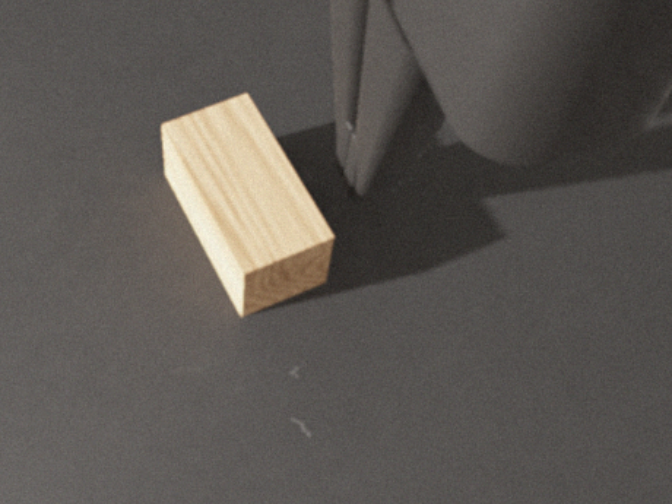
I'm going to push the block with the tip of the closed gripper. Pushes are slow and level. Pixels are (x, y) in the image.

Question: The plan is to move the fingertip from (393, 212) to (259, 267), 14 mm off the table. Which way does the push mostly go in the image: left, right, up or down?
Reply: left

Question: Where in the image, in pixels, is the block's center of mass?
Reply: (244, 204)

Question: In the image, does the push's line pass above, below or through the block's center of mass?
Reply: Below it

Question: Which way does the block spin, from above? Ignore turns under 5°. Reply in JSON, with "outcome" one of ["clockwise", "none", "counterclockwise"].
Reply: {"outcome": "clockwise"}
